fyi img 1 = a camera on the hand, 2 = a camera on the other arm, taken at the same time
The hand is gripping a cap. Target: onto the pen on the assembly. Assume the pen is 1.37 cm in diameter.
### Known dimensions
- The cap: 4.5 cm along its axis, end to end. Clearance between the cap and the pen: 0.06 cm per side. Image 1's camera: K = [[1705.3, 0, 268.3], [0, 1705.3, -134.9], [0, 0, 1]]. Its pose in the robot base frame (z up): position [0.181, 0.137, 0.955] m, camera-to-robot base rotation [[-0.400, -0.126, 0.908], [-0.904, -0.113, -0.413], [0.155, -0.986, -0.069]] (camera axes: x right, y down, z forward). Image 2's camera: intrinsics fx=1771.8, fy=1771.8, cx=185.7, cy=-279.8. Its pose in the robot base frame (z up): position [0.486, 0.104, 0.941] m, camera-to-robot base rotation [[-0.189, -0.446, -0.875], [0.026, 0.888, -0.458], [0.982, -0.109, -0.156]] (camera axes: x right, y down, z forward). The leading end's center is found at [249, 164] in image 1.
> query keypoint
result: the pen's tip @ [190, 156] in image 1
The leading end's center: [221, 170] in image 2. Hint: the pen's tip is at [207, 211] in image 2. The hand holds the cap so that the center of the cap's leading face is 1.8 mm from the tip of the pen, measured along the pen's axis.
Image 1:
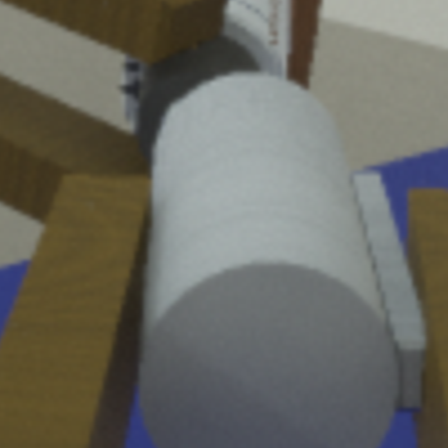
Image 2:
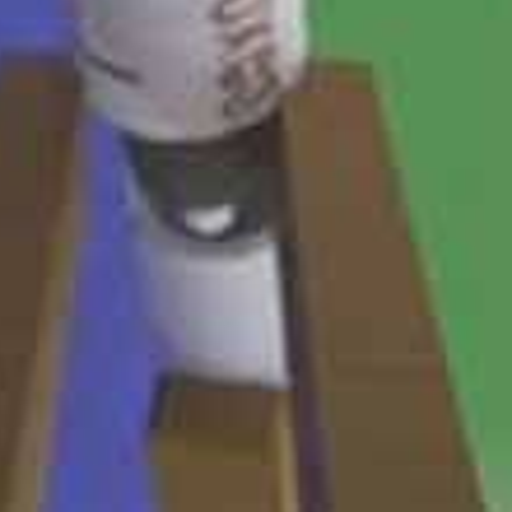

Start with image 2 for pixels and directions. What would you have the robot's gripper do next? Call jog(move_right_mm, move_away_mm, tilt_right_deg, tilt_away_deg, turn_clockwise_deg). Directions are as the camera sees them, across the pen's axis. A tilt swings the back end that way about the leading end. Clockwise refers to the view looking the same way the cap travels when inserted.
jog(-1.6, -5.6, -1, -3, 0)
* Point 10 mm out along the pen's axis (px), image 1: [183, 193]
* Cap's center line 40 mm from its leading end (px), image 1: [265, 350]
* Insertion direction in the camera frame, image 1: [0.02, -0.17, 0.98]
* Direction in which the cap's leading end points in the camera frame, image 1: [-0.04, -0.17, 0.98]
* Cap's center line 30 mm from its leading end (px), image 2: [245, 338]
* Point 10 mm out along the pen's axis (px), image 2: [215, 278]
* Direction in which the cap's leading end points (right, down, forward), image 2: [-0.09, -0.74, -0.67]
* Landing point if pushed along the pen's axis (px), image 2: [220, 157]
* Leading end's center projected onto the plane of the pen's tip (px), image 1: [249, 157]
